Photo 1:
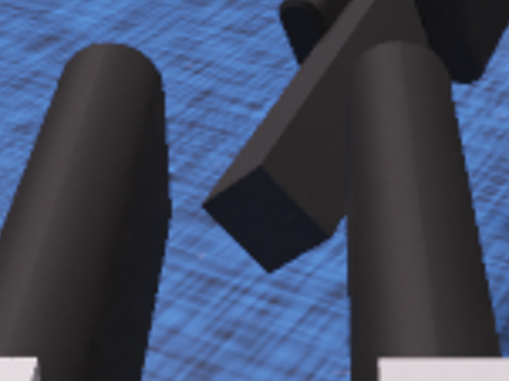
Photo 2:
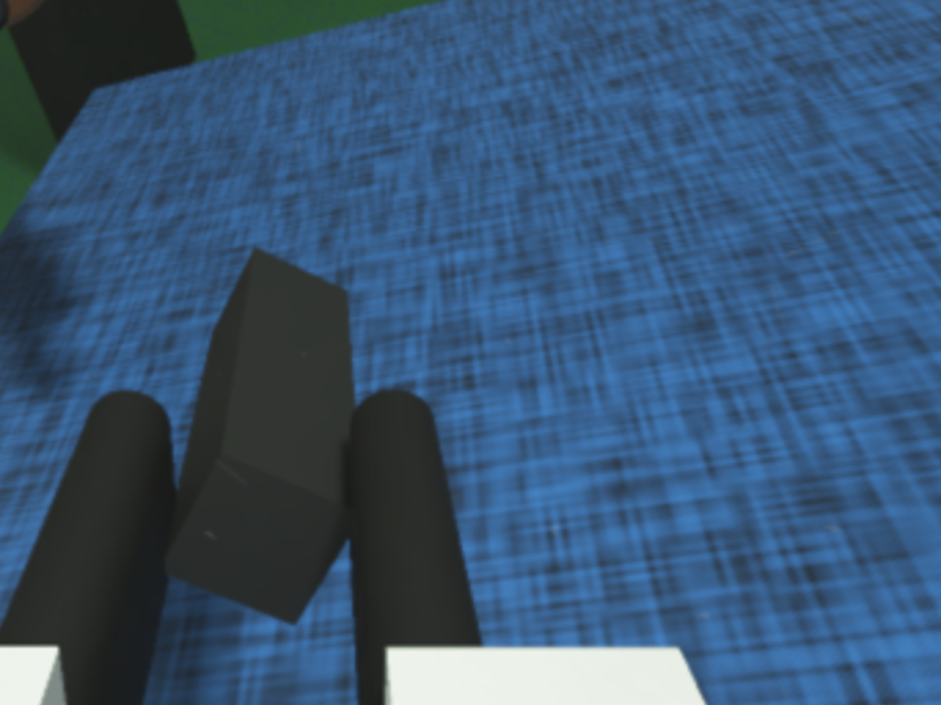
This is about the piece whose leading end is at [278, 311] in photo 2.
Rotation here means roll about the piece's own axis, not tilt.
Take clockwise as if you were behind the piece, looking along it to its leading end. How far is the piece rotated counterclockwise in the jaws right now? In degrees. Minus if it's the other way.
-26.8
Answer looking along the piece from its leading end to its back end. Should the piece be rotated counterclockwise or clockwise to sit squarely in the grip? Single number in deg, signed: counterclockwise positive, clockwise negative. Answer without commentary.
-26.8
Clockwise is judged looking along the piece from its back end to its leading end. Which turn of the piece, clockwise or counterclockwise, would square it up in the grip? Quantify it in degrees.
Counterclockwise, 26.8 degrees
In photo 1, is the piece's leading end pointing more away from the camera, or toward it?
Toward
